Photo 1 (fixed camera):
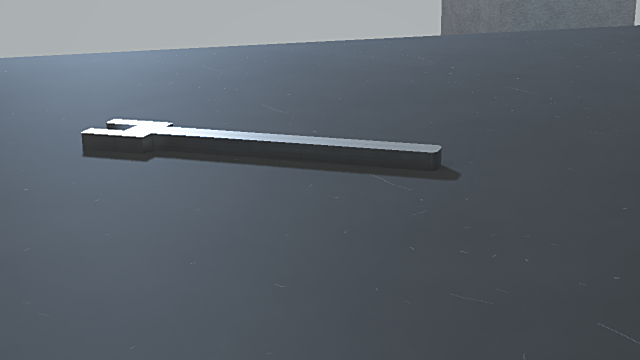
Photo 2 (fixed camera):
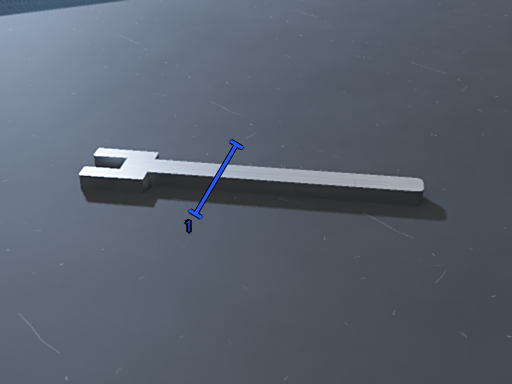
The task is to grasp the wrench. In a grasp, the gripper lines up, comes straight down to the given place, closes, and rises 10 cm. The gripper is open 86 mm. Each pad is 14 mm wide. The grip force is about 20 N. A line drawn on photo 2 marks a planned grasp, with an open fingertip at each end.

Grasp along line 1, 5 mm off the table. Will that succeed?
Yes.
